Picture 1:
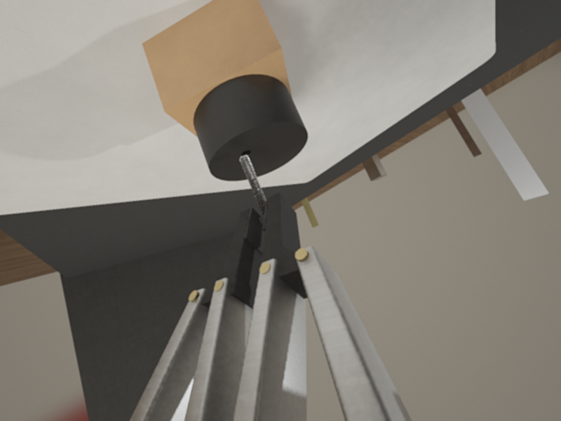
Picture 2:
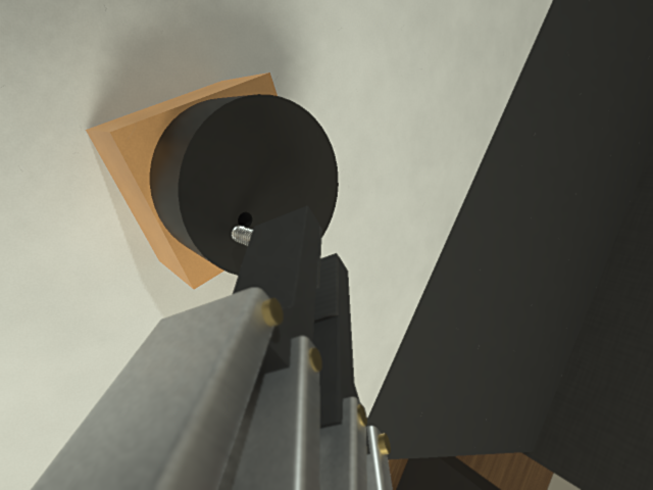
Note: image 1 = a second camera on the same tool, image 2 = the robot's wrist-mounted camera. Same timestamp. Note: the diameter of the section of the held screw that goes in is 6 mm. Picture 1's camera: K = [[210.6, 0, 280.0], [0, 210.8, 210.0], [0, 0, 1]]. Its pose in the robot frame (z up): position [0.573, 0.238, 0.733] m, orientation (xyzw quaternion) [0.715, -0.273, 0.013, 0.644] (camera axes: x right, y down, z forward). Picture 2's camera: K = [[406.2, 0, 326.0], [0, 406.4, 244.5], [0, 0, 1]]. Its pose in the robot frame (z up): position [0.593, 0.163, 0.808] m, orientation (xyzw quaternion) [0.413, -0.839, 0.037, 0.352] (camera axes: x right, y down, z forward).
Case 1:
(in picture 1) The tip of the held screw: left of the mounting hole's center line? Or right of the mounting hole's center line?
left

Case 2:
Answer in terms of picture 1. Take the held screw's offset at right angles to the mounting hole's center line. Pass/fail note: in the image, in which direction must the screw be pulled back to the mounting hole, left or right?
Right

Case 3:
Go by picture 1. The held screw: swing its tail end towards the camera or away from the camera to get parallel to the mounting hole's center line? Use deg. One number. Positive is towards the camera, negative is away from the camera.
3

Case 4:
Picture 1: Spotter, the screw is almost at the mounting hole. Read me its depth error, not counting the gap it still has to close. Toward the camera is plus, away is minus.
+6.2 mm
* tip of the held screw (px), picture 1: [243, 157]
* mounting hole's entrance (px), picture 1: [246, 153]
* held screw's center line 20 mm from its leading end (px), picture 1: [255, 187]
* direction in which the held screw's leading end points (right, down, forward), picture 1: [-0.39, -0.91, 0.12]
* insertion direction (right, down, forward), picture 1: [-0.37, -0.91, 0.17]
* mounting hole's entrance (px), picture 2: [245, 220]
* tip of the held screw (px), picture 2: [238, 233]
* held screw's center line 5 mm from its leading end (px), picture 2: [245, 236]
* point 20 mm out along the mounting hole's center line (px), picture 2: [272, 230]
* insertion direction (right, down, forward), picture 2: [-0.62, -0.23, 0.75]
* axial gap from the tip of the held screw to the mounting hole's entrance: 5.2 mm
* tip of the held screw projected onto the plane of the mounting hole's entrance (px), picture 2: [232, 230]
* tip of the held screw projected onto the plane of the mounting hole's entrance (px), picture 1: [240, 149]
